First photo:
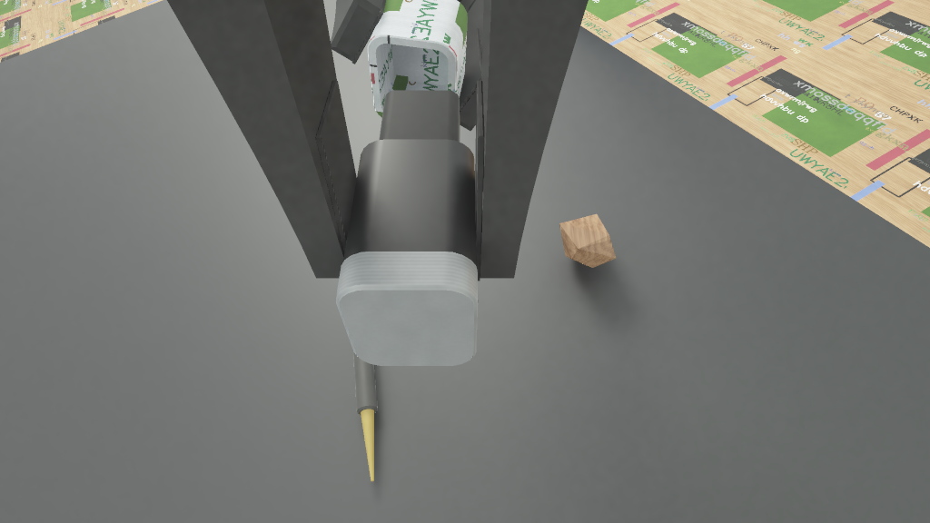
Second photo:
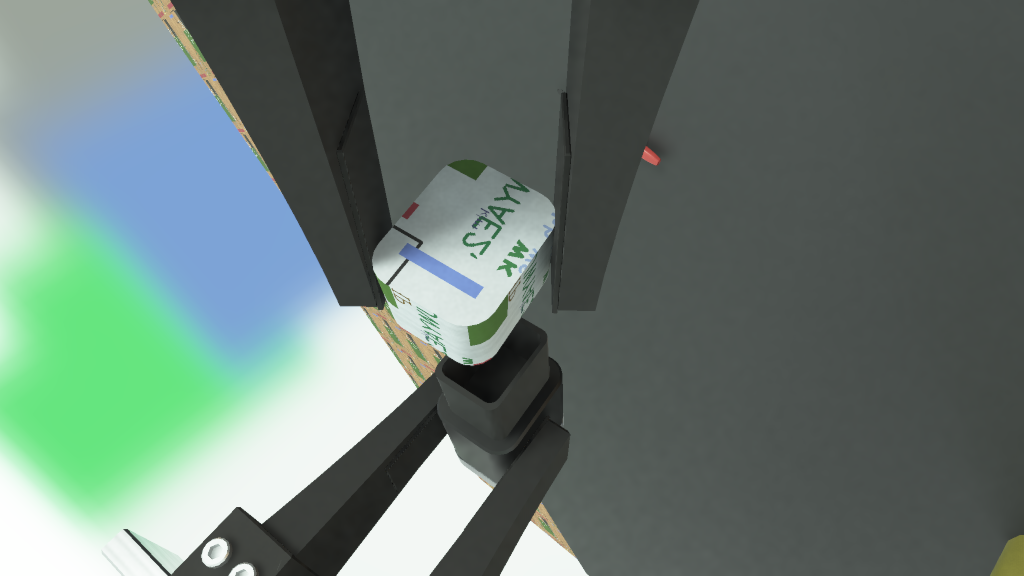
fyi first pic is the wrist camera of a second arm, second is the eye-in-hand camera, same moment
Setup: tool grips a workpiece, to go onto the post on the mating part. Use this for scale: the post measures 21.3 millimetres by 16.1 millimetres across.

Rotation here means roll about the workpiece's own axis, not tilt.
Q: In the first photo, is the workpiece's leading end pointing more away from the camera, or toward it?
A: toward
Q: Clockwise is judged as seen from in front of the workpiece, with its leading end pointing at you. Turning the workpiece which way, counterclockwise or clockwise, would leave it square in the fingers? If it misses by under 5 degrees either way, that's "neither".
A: clockwise
